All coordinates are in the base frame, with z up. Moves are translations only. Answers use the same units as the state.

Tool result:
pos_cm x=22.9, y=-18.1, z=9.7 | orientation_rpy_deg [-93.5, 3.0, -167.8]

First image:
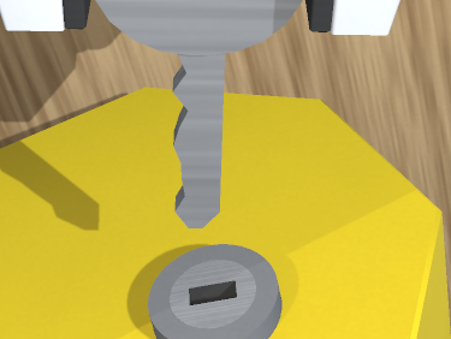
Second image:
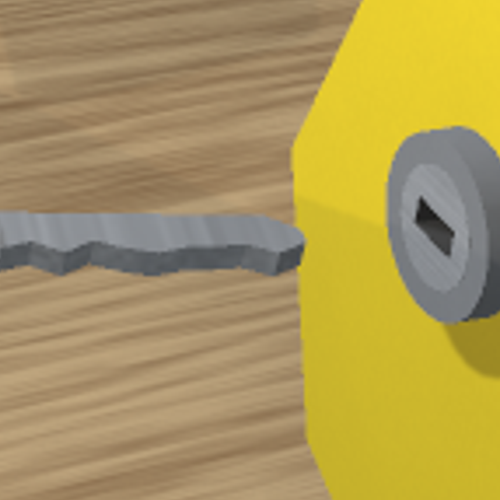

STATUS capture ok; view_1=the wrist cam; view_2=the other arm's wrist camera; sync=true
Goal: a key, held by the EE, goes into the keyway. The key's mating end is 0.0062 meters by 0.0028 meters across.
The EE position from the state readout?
x=22.9, y=-18.1, z=9.7
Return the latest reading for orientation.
[-93.5, 3.0, -167.8]
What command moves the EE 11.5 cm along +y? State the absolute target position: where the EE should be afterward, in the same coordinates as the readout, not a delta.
x=22.9, y=-6.6, z=9.7
